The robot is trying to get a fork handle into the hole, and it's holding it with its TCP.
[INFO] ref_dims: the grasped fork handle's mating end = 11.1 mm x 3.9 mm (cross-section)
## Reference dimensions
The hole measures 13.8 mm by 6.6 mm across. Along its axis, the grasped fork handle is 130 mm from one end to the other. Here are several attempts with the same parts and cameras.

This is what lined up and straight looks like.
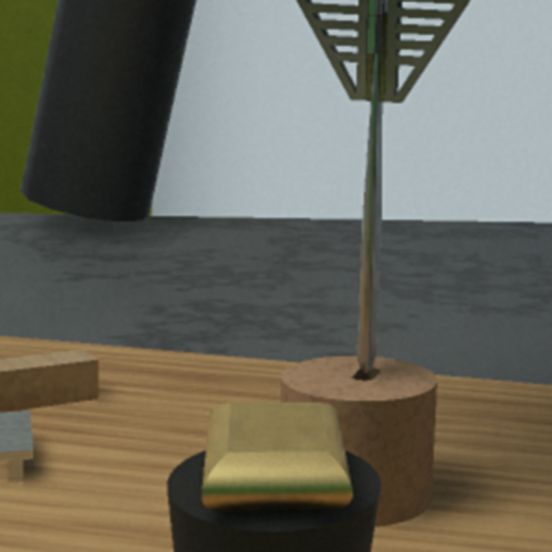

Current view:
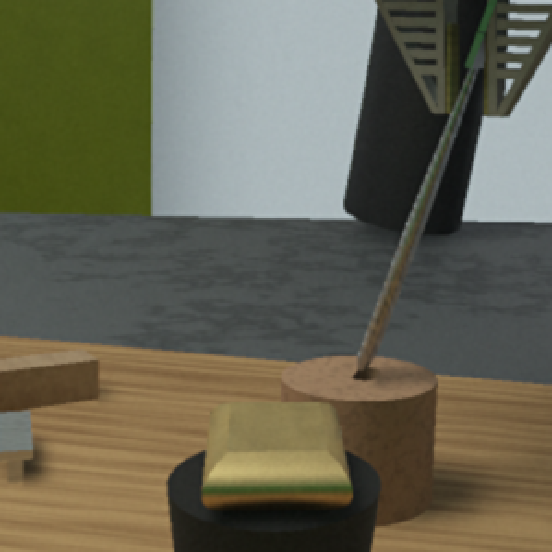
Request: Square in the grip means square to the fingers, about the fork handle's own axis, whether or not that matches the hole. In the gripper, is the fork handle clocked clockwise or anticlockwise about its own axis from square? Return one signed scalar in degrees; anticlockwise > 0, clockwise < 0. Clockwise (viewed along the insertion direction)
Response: 21
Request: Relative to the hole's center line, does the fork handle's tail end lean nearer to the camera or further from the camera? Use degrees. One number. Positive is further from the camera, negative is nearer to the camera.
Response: -3
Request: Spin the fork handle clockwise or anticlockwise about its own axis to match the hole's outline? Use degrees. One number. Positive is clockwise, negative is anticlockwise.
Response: -2
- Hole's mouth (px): (366, 374)

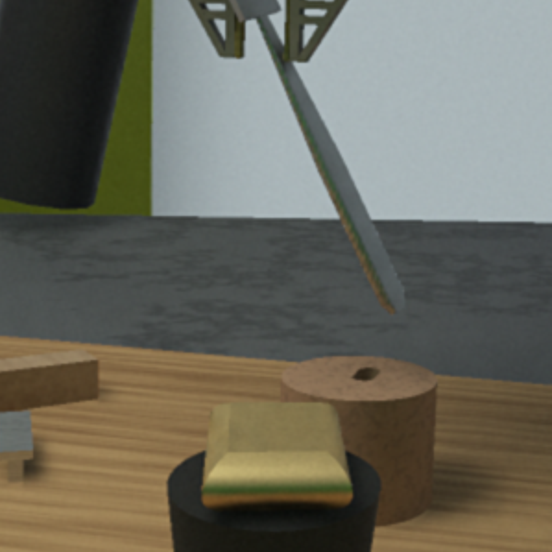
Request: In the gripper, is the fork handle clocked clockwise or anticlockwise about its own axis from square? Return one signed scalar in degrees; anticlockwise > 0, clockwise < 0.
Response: -18
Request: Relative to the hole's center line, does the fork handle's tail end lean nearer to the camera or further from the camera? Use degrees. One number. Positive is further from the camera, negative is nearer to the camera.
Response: 6
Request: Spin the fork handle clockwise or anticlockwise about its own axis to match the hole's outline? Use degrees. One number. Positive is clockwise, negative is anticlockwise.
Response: -18
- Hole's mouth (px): (366, 374)

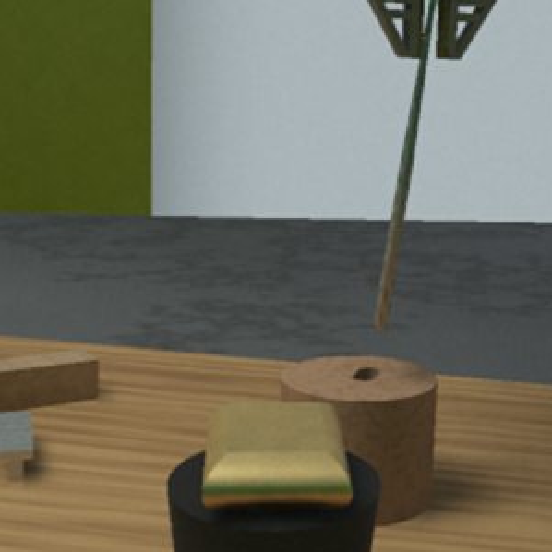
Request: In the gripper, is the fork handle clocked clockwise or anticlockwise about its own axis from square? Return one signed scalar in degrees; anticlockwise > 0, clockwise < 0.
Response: -25
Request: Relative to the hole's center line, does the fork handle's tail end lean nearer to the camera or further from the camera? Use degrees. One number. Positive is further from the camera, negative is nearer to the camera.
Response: 1
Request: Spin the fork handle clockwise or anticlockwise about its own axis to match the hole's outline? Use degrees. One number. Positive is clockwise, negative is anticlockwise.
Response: 11
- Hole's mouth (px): (366, 374)

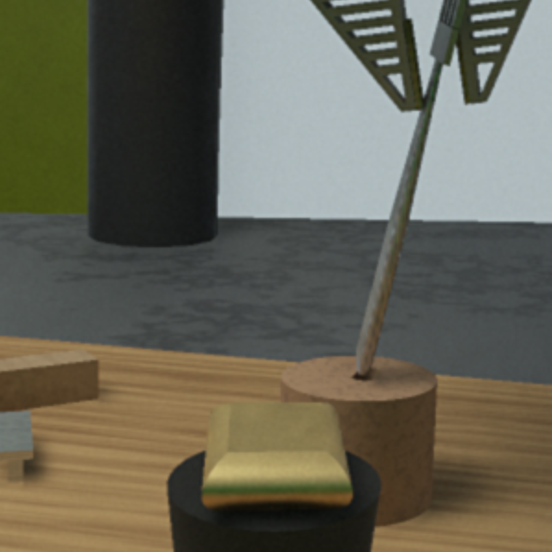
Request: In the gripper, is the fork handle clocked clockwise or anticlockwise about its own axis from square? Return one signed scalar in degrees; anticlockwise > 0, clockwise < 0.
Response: 24
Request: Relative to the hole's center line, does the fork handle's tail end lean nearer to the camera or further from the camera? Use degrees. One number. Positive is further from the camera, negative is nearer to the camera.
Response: -4
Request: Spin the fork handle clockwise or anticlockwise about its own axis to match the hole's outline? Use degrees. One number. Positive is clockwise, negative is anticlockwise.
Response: 24
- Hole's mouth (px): (366, 374)

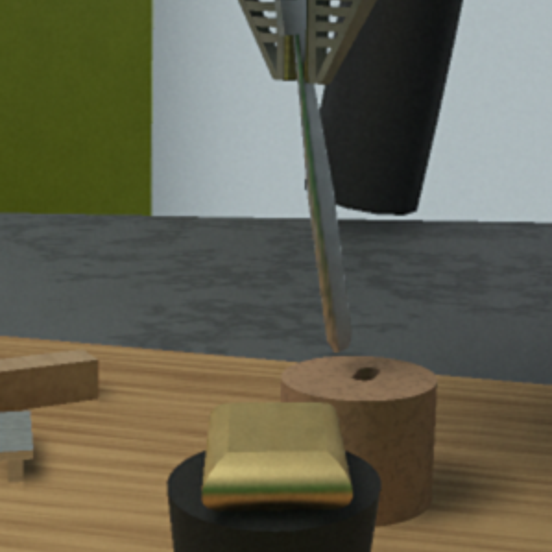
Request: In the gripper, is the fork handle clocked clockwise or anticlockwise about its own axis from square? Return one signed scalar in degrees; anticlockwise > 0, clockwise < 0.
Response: 10
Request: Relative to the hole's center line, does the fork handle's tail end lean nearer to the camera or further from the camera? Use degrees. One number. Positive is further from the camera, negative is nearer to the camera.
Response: 3
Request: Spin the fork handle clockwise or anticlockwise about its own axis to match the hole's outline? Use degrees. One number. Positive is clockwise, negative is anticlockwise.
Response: -15
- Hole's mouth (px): (366, 374)

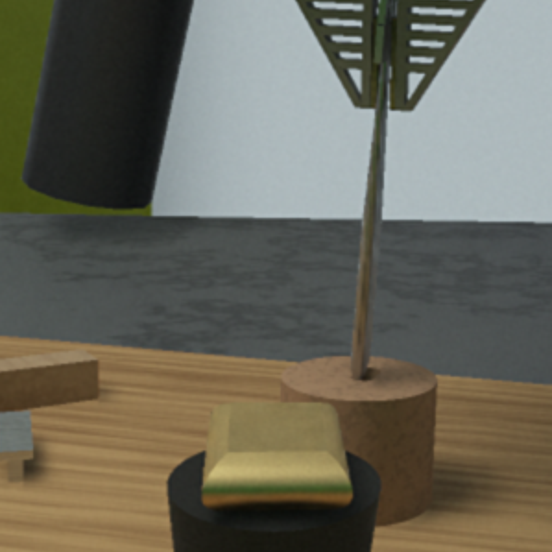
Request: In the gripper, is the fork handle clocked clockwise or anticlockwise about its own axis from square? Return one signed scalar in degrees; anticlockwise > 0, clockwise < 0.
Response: 0
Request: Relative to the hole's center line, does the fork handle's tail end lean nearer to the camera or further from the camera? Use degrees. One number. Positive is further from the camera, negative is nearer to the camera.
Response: -5
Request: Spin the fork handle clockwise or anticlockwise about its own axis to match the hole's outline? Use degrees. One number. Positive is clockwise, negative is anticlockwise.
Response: 0
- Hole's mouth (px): (366, 374)
